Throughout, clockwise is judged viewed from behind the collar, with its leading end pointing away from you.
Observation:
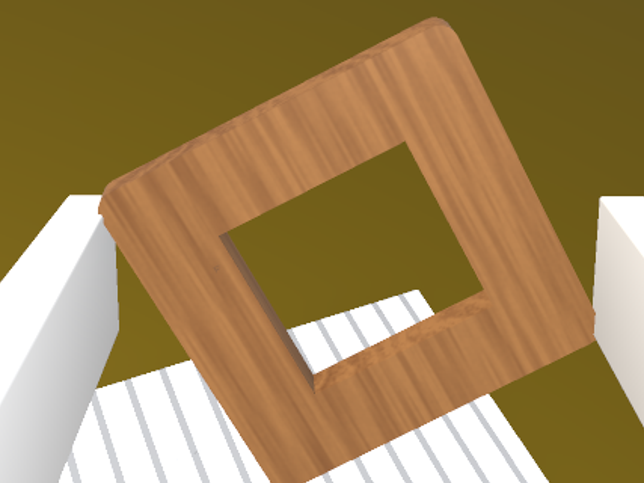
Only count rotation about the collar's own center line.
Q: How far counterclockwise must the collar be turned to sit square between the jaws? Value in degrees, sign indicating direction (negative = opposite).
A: -28
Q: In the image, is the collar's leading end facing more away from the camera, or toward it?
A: Away
